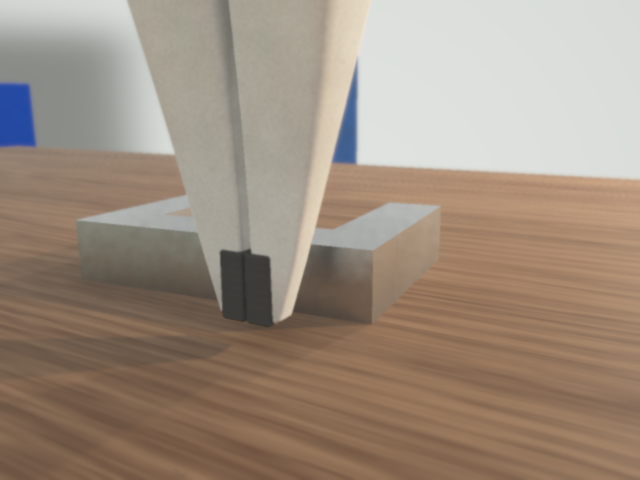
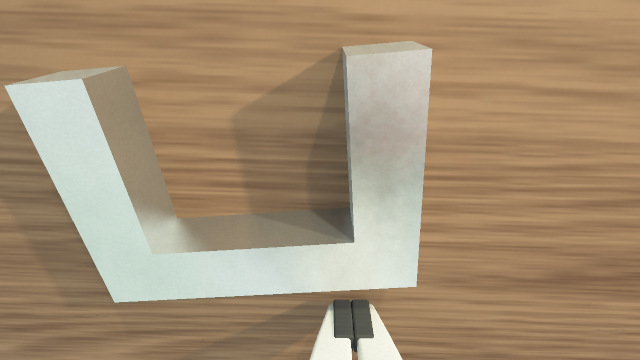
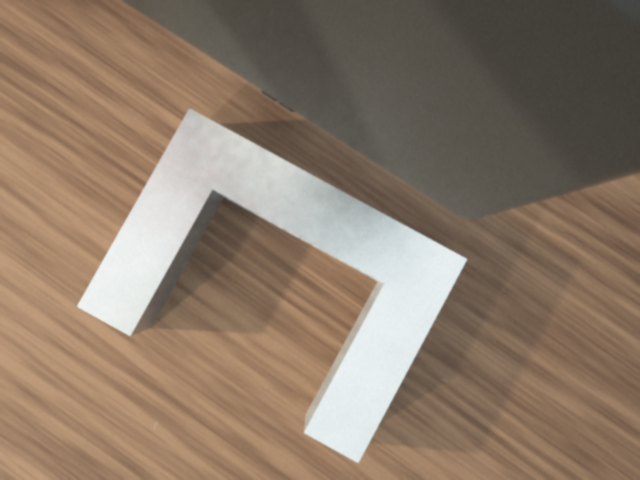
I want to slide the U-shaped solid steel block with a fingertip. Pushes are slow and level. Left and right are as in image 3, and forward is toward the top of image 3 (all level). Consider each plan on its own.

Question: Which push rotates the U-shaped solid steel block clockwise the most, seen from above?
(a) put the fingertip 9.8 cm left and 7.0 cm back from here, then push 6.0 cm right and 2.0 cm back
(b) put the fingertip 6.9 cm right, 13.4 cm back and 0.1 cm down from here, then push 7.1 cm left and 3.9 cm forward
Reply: (b)

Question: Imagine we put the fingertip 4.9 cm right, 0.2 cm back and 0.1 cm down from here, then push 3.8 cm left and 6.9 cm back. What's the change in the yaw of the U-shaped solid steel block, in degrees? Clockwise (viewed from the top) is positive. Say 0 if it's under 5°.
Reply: 19

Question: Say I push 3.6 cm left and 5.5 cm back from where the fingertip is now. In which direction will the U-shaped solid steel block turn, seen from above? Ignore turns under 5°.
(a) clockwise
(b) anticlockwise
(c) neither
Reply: b

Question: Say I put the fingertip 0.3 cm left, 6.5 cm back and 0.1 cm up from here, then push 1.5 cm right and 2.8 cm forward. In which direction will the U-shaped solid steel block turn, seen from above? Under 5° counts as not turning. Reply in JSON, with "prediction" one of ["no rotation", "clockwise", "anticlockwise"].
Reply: {"prediction": "no rotation"}

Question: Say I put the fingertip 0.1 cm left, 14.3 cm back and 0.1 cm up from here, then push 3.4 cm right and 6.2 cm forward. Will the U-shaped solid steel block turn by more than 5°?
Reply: Yes.

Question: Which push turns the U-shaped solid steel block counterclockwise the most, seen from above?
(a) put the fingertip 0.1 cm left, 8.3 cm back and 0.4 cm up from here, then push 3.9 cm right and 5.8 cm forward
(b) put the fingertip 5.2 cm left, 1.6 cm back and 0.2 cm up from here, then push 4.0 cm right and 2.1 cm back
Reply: (a)

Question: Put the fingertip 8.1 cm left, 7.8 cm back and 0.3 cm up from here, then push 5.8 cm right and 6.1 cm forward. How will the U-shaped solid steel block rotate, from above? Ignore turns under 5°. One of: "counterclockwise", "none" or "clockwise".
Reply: clockwise

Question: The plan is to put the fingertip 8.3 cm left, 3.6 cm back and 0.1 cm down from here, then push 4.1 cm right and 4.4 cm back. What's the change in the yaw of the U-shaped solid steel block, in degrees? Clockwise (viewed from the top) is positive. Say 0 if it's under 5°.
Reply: -22

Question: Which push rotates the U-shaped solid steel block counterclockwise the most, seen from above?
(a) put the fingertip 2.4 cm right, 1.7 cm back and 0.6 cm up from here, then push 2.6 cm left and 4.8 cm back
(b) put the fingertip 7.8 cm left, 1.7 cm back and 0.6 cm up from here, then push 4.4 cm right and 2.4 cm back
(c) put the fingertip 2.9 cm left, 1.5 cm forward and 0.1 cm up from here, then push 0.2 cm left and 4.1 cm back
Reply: (c)

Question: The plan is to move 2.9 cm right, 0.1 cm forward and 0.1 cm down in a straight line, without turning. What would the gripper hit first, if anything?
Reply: Nothing
